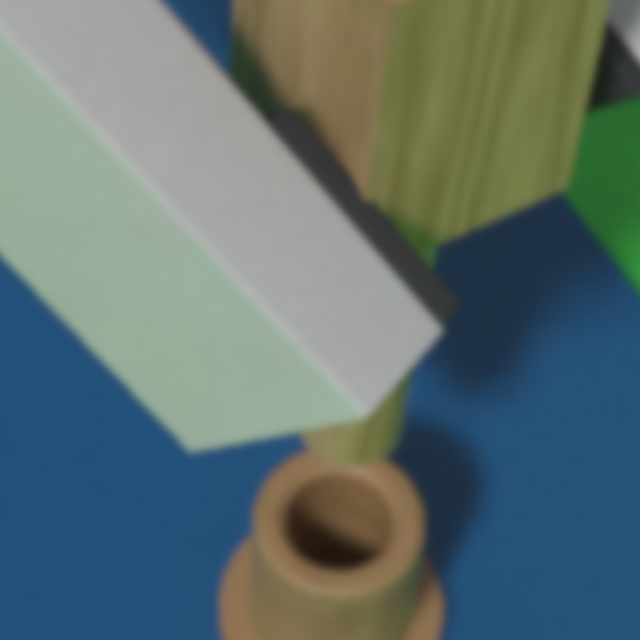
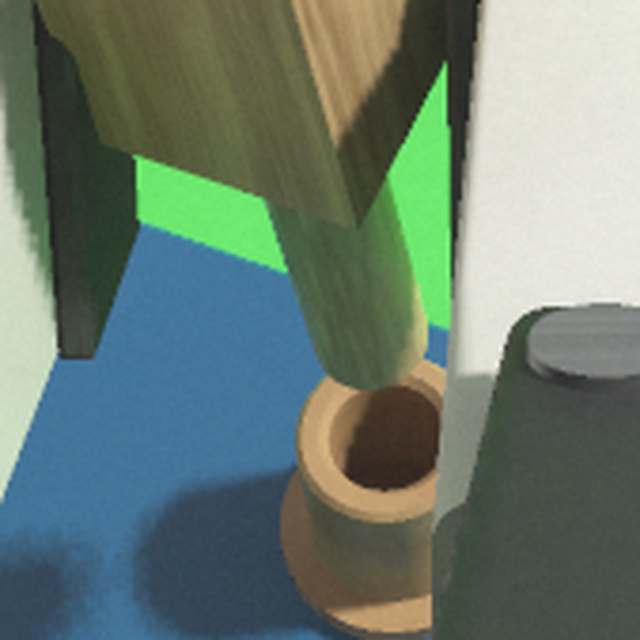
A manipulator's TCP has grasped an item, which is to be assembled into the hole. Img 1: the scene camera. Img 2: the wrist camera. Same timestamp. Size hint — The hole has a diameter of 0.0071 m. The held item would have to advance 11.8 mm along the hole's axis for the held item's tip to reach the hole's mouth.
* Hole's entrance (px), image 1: (339, 517)
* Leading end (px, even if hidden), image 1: (348, 428)
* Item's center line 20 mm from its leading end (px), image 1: (378, 240)
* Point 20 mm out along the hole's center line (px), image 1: (354, 361)
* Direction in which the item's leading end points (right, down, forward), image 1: [-0.05, 0.61, 0.79]
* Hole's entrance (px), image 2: (386, 433)
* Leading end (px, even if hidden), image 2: (373, 343)
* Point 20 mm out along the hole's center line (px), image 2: (364, 275)
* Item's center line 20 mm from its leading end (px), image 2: (319, 165)
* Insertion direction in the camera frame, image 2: [0.00, 0.58, 0.82]
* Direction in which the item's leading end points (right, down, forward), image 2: [0.07, 0.57, 0.82]
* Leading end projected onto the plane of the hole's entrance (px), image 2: (385, 432)
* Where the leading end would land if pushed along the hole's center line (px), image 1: (340, 517)
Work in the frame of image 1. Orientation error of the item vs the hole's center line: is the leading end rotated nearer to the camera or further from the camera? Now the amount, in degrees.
4 deg nearer
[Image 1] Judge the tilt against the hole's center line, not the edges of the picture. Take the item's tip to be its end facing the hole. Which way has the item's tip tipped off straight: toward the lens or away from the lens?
Toward the lens, by 4°.
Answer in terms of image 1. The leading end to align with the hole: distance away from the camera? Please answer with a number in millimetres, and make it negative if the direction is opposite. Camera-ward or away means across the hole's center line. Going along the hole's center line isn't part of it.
0.0
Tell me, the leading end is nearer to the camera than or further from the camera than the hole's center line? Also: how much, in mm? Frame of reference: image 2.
0.0 mm
